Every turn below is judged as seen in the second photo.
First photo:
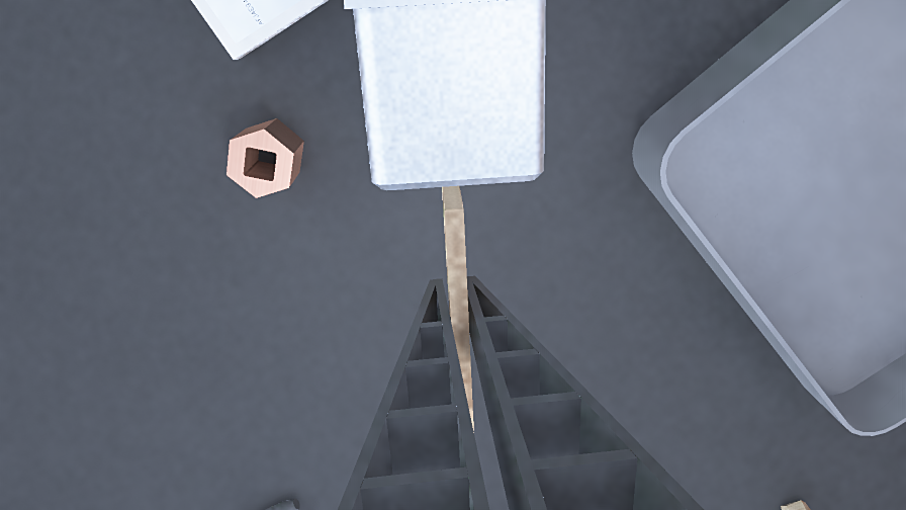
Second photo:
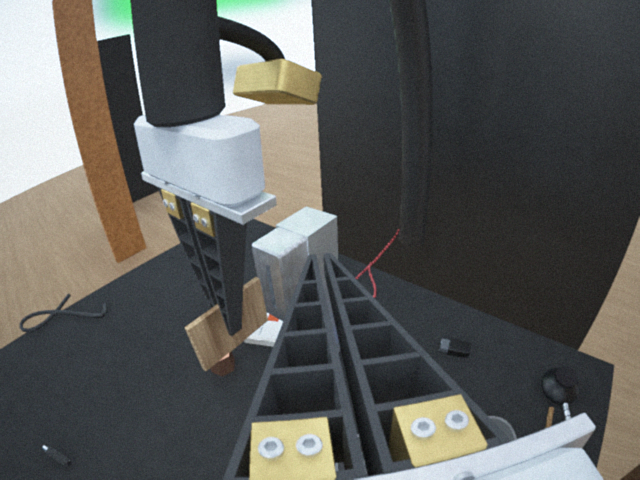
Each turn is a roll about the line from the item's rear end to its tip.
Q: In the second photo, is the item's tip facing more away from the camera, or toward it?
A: Away
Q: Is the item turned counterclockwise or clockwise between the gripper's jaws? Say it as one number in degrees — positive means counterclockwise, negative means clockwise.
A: +3.2
